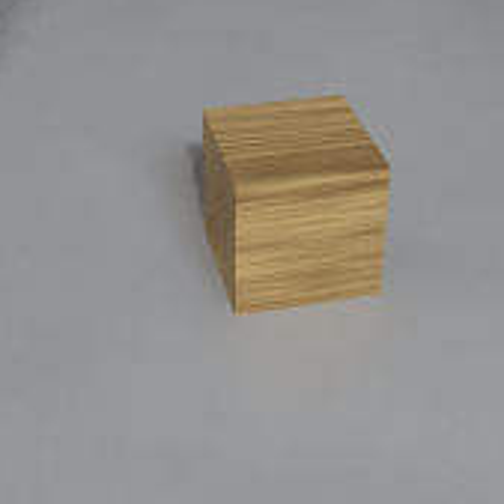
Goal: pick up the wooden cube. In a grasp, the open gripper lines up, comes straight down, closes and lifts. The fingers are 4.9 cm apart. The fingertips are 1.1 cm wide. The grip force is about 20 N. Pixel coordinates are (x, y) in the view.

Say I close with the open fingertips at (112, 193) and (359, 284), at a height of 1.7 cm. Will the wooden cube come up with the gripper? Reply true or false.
false
